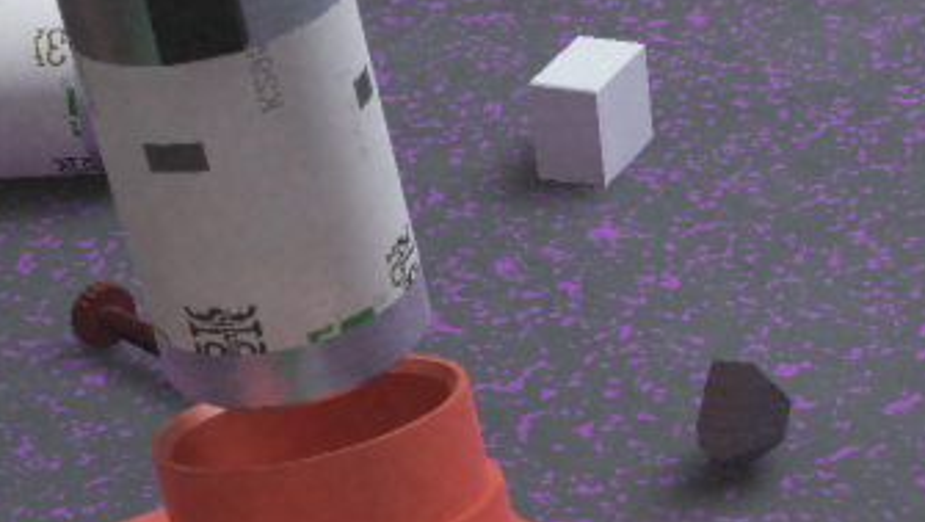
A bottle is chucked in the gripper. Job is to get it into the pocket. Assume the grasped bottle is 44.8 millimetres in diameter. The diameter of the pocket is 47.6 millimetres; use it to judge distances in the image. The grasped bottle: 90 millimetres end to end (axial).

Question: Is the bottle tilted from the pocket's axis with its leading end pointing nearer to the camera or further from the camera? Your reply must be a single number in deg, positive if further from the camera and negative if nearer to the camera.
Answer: 11
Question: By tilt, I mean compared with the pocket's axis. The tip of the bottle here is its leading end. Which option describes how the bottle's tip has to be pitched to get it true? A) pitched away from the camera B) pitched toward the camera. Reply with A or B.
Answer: B
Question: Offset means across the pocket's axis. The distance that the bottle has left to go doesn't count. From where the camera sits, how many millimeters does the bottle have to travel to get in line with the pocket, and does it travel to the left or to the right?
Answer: 1 mm, to the left
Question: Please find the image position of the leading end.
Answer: [301, 348]
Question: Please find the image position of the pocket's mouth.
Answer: [308, 411]
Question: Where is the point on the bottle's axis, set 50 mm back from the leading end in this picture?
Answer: [228, 78]
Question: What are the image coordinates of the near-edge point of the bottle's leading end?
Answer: [315, 402]
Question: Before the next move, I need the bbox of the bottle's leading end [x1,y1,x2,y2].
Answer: [180, 289, 421, 410]
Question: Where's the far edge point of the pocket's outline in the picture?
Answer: [299, 373]
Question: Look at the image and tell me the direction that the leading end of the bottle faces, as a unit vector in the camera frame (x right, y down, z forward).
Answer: [0.13, 0.86, 0.50]
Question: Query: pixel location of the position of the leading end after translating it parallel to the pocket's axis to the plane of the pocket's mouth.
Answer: [317, 411]
